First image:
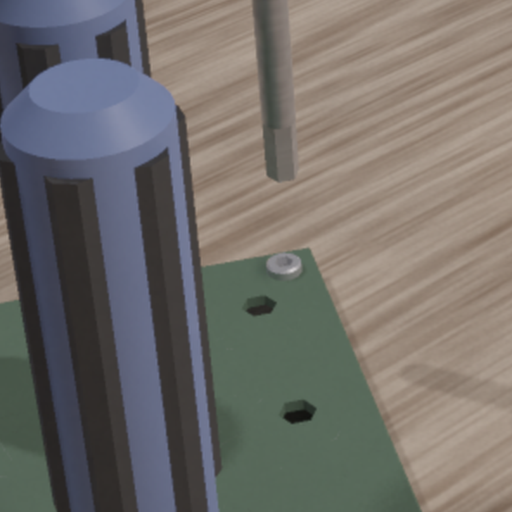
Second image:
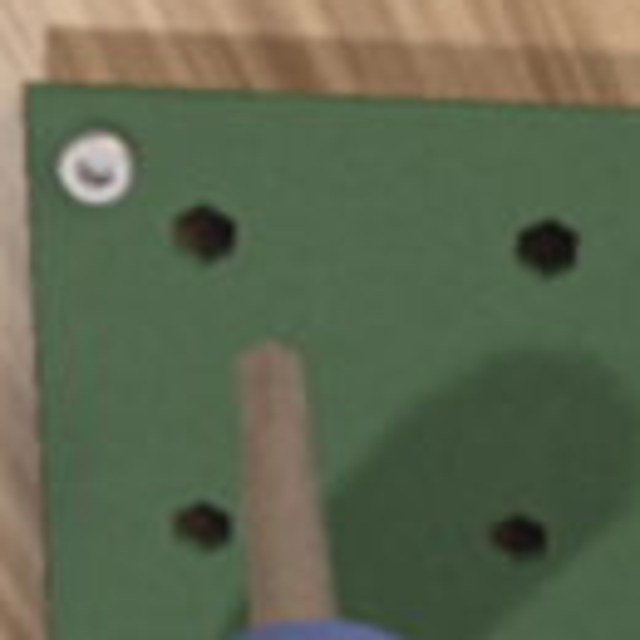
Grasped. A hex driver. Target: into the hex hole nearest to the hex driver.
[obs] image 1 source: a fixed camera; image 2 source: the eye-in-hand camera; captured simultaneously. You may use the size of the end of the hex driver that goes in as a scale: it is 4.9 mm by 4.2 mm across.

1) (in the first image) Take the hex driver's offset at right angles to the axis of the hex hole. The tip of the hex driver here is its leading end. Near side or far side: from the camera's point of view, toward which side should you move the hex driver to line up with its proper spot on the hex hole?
Far side
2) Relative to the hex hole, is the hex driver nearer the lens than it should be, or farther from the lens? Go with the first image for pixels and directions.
Nearer
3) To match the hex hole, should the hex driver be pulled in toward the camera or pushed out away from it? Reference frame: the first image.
Pushed out
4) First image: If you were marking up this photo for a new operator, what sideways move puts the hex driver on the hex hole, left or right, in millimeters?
Left, 5.1 mm
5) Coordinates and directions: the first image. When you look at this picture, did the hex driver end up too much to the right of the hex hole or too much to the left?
right
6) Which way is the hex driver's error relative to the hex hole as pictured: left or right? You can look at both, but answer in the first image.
Right
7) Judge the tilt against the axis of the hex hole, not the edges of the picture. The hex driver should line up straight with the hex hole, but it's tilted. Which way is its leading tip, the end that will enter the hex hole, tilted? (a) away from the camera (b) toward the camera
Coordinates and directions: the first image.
a
